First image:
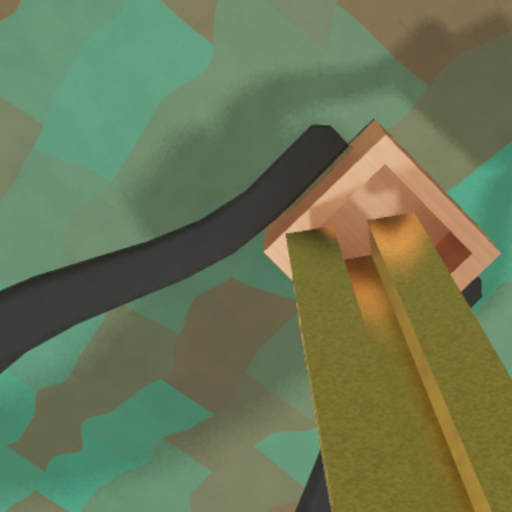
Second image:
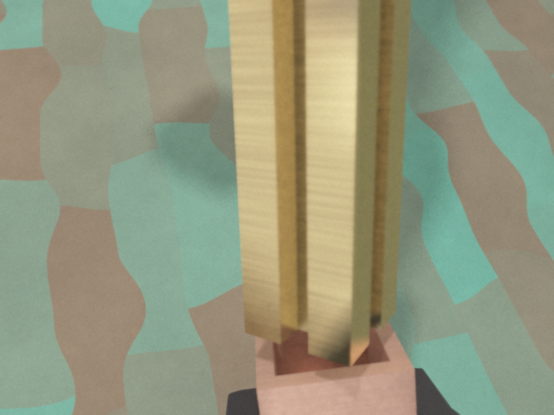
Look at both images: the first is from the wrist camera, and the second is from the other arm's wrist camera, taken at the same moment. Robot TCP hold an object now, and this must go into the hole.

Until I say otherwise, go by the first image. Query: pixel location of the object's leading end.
(358, 284)
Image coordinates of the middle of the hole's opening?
(382, 252)
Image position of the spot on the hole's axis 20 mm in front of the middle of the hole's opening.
(395, 284)
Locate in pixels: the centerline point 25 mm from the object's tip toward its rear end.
(379, 345)
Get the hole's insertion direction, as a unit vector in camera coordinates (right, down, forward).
[-0.05, -0.13, 0.99]
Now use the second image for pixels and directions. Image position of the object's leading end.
(322, 321)
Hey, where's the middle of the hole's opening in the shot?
(324, 338)
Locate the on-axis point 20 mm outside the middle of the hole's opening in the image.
(314, 241)
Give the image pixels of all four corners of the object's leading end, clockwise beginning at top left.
(244, 332), (301, 287), (395, 311), (350, 367)
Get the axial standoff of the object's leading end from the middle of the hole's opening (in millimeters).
7
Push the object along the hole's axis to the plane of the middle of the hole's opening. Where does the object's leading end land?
(325, 354)
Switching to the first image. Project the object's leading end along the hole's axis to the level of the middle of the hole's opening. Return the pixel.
(356, 273)
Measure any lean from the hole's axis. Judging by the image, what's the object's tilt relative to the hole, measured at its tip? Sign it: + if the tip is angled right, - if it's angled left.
-3°
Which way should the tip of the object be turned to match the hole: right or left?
Right
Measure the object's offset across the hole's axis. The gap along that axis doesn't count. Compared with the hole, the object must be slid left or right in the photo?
Right
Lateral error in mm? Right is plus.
-4 mm
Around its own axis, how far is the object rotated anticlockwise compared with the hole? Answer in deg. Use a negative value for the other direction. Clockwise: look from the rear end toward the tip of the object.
-36
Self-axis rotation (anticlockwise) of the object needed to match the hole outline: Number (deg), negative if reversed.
36
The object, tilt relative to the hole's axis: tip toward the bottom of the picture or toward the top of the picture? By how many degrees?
4° up
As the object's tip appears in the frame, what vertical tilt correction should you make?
Tip tilted down
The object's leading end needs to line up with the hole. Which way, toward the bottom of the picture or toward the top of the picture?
Up
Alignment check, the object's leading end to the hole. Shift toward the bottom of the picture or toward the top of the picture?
Up
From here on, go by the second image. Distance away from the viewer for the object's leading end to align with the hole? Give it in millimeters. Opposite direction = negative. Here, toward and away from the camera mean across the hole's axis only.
5
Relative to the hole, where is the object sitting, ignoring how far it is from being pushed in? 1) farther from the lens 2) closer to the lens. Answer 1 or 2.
2
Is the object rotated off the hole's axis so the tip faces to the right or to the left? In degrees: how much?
5° left
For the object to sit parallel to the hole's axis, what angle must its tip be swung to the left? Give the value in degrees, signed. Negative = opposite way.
-5
